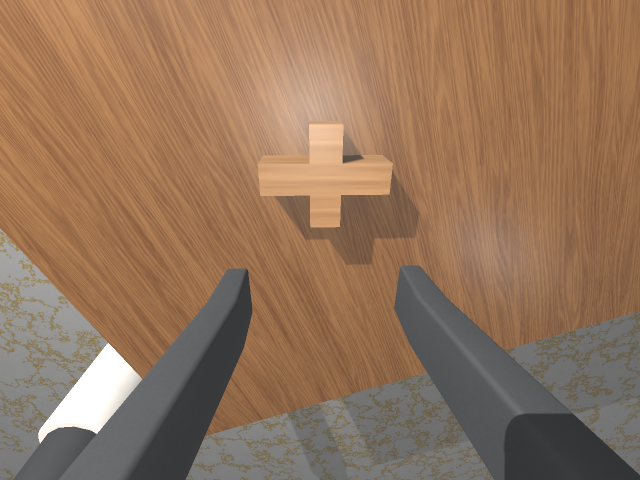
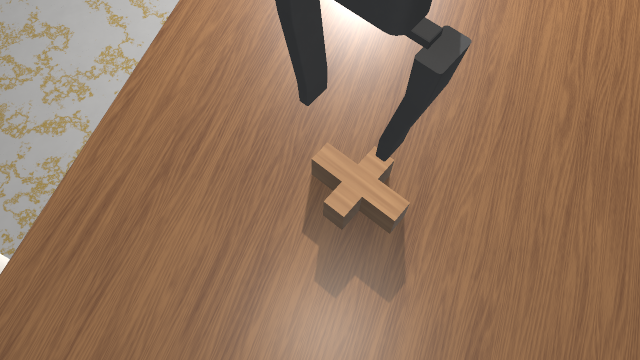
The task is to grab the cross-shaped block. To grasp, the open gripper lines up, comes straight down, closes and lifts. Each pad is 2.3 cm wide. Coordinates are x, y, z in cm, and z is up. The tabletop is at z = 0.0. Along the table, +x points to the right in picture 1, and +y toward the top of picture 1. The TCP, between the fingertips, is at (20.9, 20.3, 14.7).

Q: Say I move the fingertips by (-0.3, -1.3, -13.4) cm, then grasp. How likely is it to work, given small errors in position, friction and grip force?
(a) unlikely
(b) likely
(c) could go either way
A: b

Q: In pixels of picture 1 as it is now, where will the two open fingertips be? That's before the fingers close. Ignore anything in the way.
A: (274, 209) and (347, 208)

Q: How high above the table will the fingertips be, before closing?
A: 1.3 cm

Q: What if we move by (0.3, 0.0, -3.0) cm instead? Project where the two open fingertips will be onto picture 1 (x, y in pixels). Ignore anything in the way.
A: (265, 256) and (386, 254)

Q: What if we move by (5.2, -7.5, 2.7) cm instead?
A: (374, 459) and (506, 453)

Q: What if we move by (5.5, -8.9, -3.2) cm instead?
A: (356, 372) and (449, 369)

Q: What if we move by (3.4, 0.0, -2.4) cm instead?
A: (326, 260) and (449, 258)
